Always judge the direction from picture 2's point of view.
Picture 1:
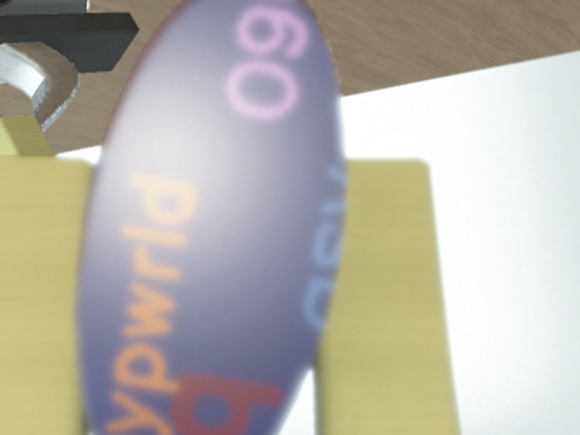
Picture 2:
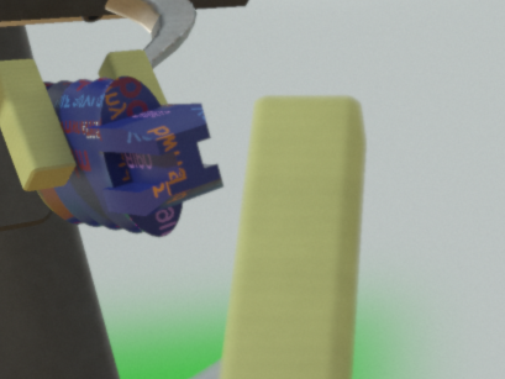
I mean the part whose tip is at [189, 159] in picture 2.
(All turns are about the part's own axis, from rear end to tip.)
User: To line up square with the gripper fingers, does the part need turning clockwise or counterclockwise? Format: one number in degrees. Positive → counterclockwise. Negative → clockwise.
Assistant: -10
